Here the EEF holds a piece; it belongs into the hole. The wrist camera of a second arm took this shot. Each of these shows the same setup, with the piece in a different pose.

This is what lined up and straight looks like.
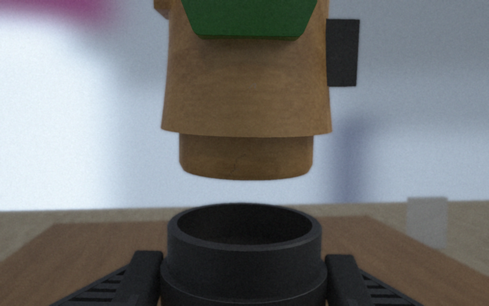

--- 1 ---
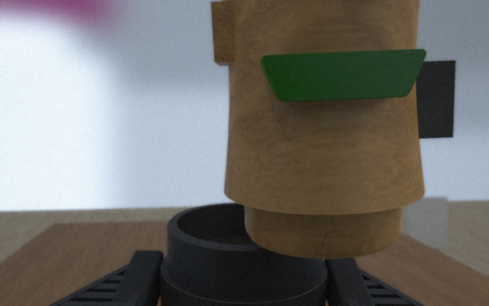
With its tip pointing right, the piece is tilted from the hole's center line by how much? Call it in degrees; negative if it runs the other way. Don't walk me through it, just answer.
3
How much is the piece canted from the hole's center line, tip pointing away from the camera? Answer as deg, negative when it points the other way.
1
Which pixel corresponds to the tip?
(320,230)

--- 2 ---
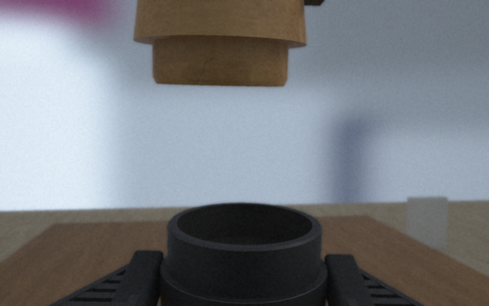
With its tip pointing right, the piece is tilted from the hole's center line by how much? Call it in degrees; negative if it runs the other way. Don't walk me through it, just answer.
0
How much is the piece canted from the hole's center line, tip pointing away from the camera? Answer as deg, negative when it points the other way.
2
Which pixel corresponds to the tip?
(220,85)

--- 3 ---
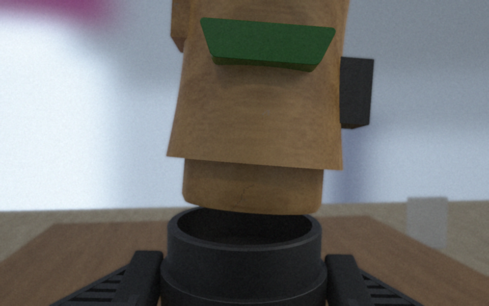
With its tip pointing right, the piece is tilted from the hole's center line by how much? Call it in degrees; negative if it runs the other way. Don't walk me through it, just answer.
-3
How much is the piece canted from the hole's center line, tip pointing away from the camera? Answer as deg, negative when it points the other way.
-9
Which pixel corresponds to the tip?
(250,204)
